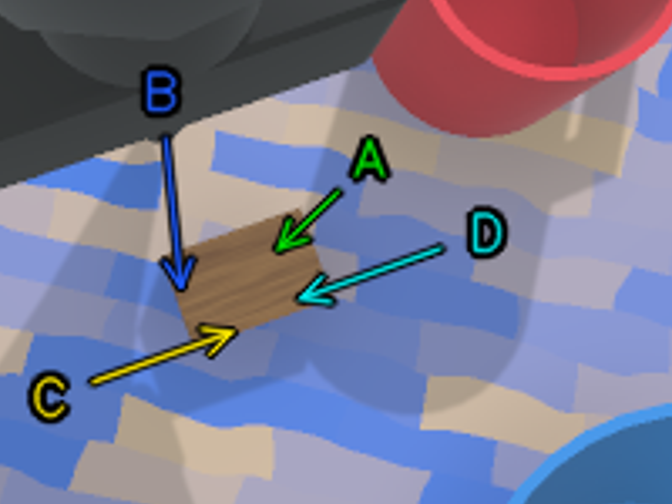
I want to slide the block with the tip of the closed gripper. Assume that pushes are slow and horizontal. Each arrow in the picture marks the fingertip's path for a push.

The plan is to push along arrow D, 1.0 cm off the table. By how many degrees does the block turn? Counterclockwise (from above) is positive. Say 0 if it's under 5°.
-8
